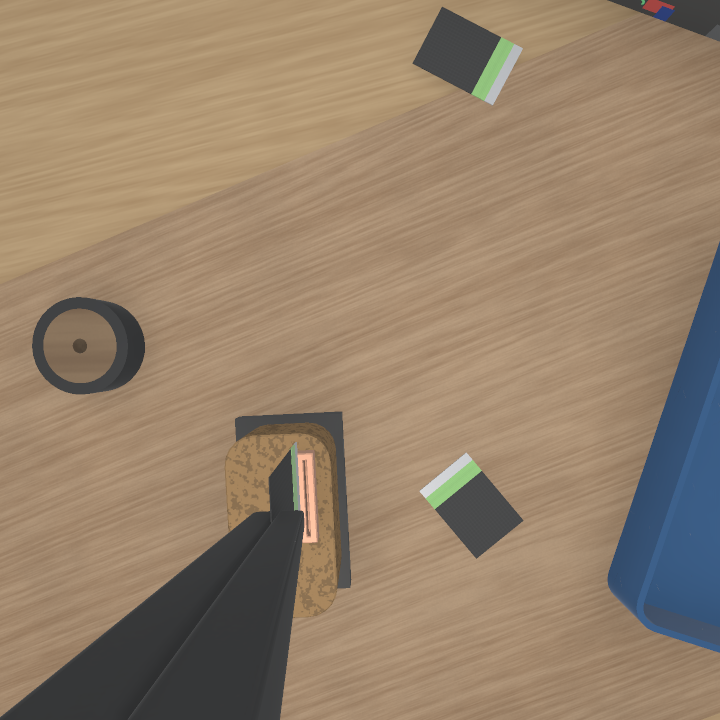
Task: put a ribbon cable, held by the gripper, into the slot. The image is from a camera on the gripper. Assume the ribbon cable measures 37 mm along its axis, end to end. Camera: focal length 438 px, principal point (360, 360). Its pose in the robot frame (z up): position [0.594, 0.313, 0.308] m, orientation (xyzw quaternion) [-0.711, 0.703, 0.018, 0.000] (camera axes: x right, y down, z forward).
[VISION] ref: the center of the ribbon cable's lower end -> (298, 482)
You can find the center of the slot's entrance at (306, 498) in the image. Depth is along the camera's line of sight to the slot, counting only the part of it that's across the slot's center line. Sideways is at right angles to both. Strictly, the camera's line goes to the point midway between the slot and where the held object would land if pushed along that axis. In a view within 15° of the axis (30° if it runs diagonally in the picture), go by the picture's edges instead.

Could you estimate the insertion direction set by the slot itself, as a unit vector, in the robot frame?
[0.00, 0.00, -1.00]
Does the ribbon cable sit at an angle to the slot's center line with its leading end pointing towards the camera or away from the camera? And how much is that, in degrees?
0°
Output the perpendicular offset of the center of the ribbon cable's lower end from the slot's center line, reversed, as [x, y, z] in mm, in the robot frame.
[-9.1, -1.0, 0.0]
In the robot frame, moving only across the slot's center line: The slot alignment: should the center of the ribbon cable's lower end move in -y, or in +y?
-y
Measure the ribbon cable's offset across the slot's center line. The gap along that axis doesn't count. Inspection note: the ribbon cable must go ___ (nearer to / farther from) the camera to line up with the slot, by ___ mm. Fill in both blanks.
Farther from, 7.8 mm
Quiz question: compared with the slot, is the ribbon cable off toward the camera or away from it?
Toward it
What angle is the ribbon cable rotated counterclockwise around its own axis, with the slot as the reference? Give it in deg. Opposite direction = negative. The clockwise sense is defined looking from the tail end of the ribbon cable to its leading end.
0
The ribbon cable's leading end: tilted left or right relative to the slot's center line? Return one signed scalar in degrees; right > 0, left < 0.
0
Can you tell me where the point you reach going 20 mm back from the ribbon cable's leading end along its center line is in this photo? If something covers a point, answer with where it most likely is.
(286, 505)
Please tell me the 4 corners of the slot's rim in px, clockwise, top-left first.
(303, 460), (306, 460), (310, 536), (307, 536)
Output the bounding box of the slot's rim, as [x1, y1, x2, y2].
[303, 460, 310, 536]
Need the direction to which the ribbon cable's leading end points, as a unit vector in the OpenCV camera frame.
[0.02, -0.03, 1.00]
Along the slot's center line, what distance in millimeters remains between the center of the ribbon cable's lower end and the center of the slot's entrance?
11.2 mm
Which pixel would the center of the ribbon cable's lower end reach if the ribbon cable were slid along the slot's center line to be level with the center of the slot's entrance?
(303, 472)
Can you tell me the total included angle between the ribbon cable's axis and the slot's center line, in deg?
1°
